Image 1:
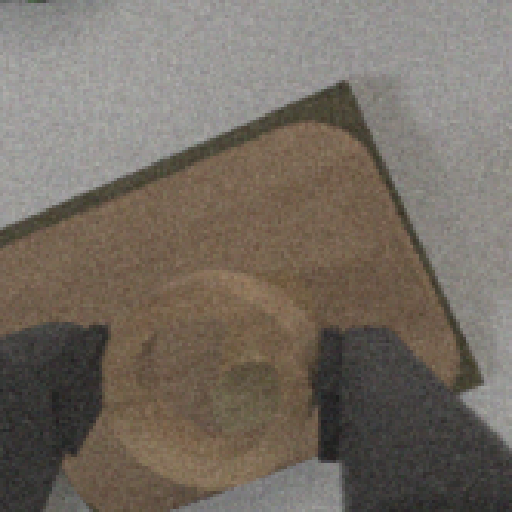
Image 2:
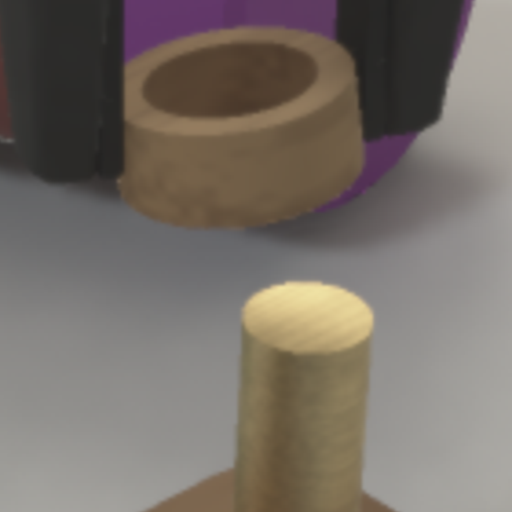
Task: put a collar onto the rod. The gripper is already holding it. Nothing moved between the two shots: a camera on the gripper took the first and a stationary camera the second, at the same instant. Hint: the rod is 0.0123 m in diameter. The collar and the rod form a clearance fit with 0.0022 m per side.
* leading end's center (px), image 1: (222,366)
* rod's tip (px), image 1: (261,405)
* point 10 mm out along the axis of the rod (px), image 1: (256,440)
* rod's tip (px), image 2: (307,317)
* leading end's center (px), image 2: (242,173)
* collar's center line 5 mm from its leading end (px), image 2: (236,125)
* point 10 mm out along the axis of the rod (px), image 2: (313,225)
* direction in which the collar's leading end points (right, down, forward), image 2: [0.08, 0.92, 0.38]
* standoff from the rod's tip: 10.6 mm
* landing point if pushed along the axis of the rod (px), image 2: (237,269)
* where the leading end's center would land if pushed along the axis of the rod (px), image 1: (230,332)
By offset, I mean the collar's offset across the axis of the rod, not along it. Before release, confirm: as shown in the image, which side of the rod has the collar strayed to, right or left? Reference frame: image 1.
Left
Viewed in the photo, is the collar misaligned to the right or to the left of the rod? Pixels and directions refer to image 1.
Left
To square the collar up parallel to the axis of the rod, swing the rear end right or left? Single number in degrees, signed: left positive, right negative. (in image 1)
-8
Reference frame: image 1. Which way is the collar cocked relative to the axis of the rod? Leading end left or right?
right
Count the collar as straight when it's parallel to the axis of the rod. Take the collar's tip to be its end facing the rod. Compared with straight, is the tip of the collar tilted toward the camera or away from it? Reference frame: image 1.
The tip is tilted 5° away from the camera.
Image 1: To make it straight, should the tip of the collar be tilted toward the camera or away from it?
The tip should be tilted 5° toward the camera.
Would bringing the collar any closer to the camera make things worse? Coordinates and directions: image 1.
Yes
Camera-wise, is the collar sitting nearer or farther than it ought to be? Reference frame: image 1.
nearer
